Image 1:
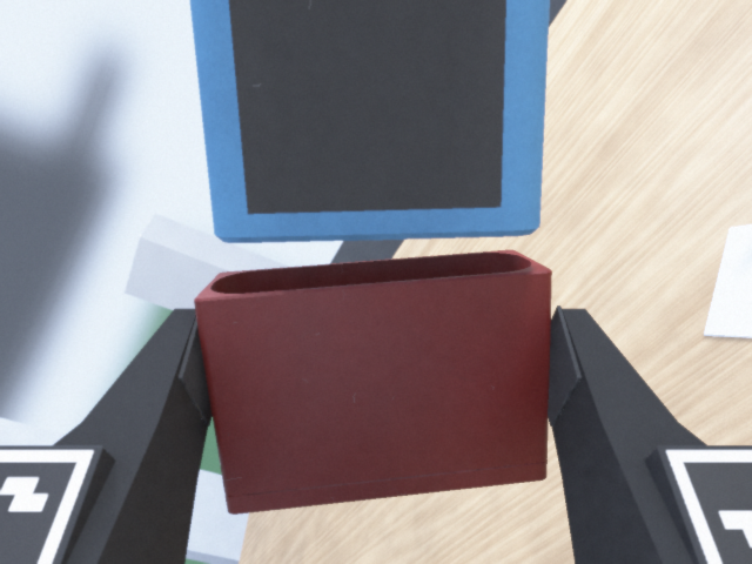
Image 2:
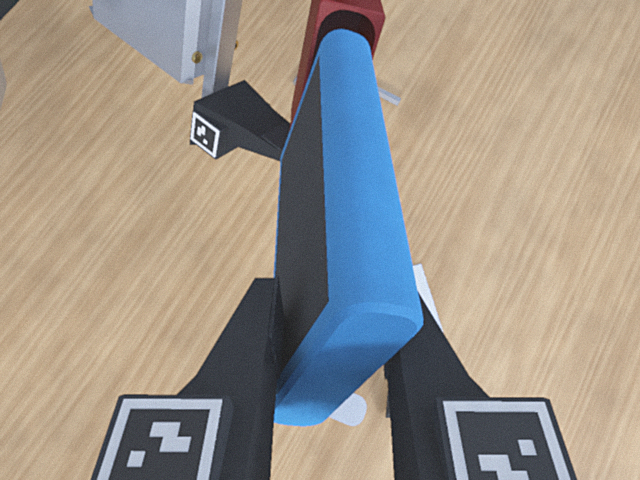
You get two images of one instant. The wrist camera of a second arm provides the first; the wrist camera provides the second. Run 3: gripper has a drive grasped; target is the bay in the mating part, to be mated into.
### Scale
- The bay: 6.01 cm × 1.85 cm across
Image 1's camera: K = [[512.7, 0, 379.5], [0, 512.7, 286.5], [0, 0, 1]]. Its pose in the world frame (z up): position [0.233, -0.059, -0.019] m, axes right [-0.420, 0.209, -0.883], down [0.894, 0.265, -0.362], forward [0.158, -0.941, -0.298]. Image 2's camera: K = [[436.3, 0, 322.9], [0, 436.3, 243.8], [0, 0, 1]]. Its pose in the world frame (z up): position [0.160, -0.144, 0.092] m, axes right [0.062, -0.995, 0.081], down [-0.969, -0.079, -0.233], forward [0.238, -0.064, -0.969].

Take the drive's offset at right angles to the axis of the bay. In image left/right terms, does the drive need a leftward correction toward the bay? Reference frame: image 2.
No
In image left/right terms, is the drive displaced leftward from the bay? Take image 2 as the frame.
Yes
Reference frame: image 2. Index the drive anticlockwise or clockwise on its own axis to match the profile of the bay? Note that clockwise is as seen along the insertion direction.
anticlockwise
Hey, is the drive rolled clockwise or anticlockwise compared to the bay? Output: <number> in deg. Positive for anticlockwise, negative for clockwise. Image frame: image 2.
-7
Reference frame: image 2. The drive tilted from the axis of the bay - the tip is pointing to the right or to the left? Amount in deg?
left, 1 degree
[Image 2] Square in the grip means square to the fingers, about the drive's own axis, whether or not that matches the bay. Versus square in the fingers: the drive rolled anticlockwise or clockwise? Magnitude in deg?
clockwise, 21 degrees
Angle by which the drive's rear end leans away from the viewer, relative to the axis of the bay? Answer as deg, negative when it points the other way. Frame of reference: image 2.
2
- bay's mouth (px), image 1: (373, 271)
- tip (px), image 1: (376, 234)
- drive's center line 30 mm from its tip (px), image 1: (370, 56)
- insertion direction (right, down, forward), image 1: [0.06, 0.97, 0.25]
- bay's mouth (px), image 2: (330, 99)
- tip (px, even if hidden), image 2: (320, 110)
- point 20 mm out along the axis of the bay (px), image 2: (331, 131)
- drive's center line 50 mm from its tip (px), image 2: (324, 215)
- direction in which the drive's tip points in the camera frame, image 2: [-0.02, -0.76, 0.64]
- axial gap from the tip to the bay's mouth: 7.5 mm
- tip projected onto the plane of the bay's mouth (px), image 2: (320, 99)
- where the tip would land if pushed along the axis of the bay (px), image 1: (378, 274)
